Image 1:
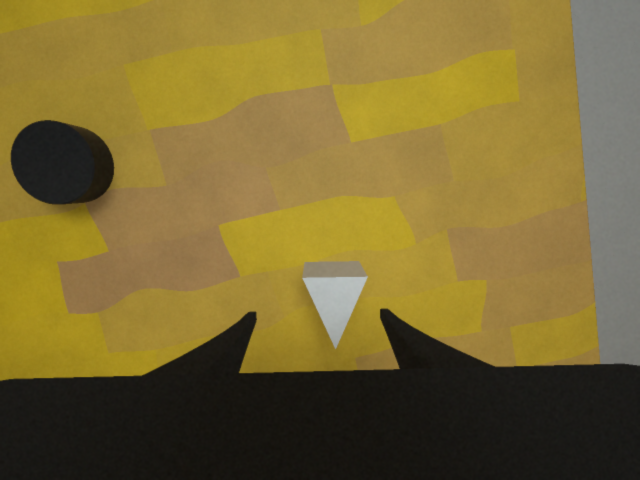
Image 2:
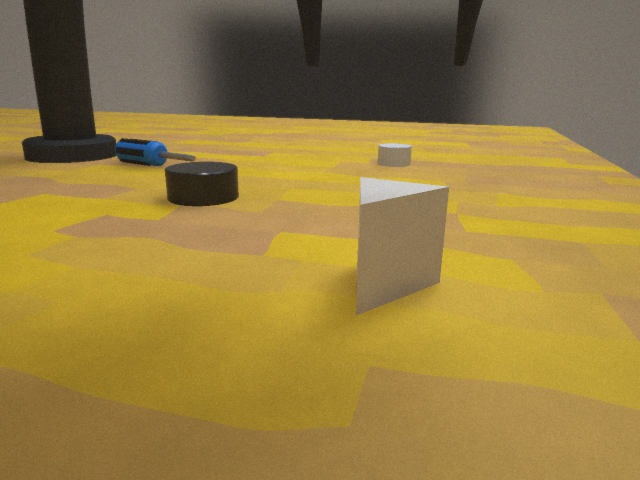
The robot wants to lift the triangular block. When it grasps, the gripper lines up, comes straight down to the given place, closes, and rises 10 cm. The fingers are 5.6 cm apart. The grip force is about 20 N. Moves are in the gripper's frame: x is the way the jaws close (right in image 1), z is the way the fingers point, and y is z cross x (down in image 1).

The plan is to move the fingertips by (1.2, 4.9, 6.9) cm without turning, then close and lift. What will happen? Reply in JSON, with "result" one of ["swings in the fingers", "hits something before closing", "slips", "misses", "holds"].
{"result": "misses"}

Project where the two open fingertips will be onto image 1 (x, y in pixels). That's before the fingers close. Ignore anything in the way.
(294, 346) and (377, 344)

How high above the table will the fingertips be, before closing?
1.7 cm
